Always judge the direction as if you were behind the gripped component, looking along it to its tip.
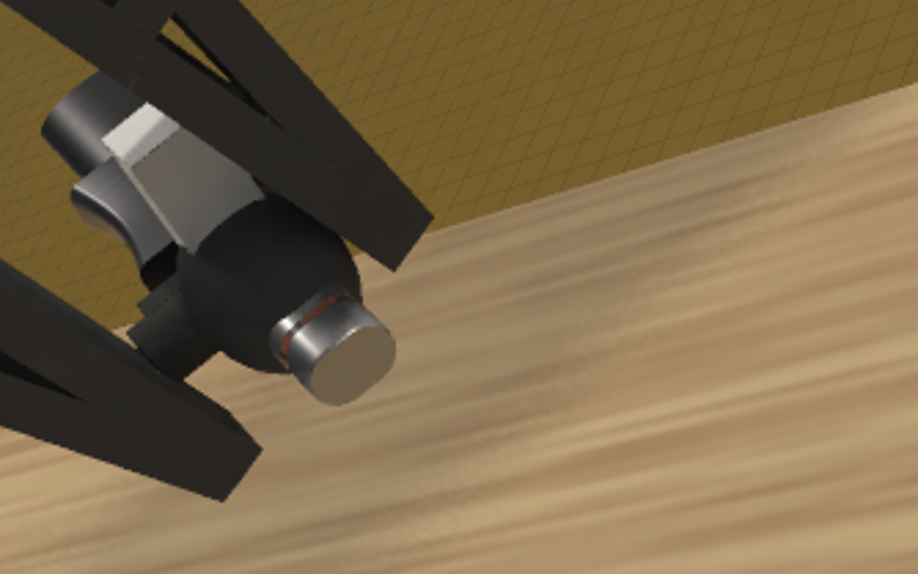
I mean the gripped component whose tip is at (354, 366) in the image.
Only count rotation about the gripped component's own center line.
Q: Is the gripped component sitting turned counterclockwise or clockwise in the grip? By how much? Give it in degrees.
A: Counterclockwise, 18°
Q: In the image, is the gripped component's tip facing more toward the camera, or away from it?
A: Toward
